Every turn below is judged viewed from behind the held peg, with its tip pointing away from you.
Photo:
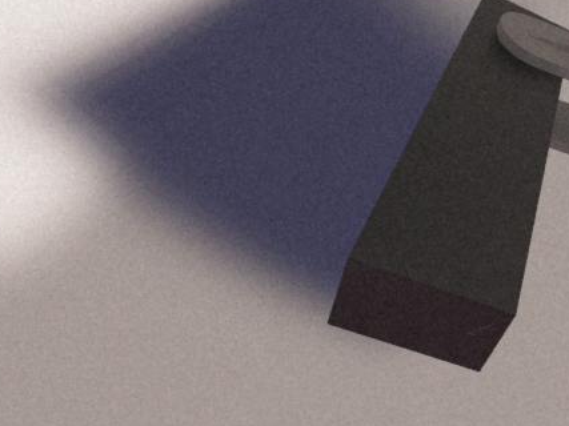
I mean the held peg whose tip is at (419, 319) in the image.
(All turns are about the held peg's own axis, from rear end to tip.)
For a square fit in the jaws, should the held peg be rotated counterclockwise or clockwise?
Counterclockwise
